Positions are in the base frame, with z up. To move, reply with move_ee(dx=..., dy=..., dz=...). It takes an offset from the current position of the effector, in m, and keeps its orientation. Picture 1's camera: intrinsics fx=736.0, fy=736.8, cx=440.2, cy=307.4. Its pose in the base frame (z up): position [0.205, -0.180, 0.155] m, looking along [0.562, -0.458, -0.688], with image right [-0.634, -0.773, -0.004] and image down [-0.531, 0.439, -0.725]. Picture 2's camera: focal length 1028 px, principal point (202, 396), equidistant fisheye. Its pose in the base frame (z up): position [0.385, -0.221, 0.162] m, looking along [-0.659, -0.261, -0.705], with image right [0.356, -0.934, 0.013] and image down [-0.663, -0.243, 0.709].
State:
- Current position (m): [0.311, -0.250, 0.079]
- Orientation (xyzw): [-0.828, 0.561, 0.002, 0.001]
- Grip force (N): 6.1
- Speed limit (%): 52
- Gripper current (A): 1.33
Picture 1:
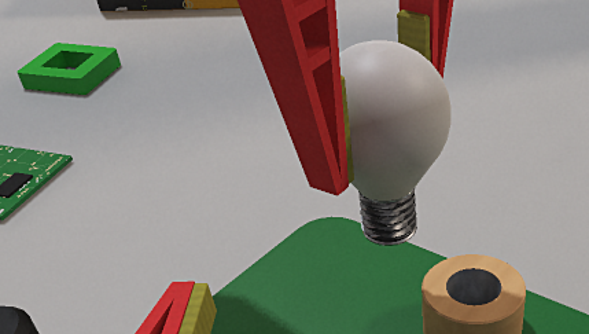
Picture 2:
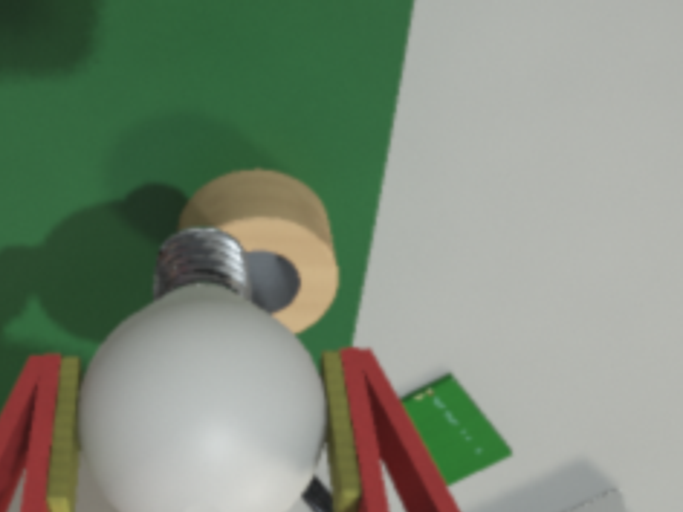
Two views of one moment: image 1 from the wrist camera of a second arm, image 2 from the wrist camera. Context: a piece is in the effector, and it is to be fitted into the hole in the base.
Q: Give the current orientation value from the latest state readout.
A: [-0.828, 0.561, 0.002, 0.001]
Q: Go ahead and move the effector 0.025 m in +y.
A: move_ee(dx=0.000, dy=0.025, dz=0.000)
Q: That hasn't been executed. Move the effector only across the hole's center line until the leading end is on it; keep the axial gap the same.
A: move_ee(dx=-0.012, dy=-0.014, dz=0.000)
